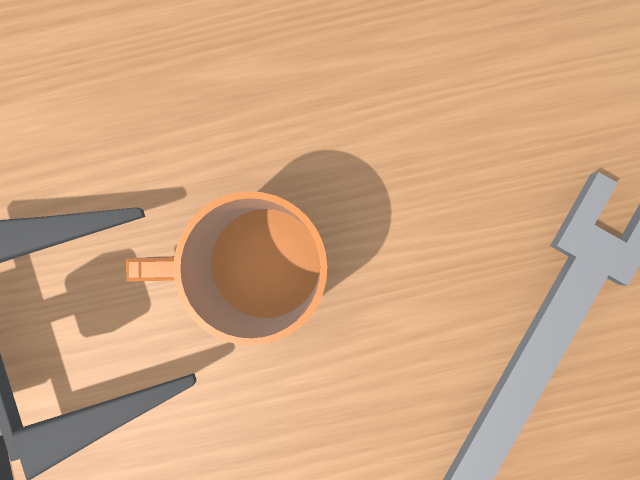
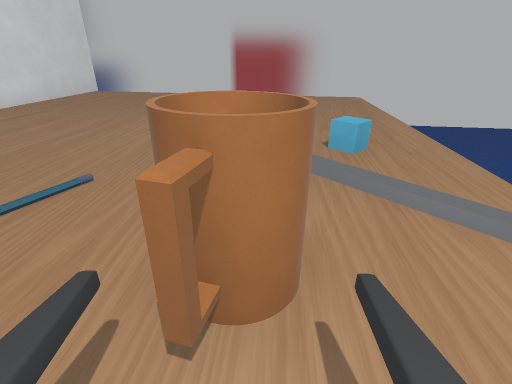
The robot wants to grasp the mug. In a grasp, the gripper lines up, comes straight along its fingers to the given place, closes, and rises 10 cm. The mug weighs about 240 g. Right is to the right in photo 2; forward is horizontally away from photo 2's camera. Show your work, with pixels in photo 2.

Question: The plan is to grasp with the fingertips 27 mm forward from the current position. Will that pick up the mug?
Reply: Open fingertips: (128, 236) and (337, 238)
Their height above the table: 46 mm
Way in: clear.
The fingers overlap it by 36 mm from their tips.
Width at the pads: 23 mm
Once gripped, the pads press on it head-on.
Weight: about 240 g
Center of mass: (231, 214)
The pads can hold that.
Answer: Yes.
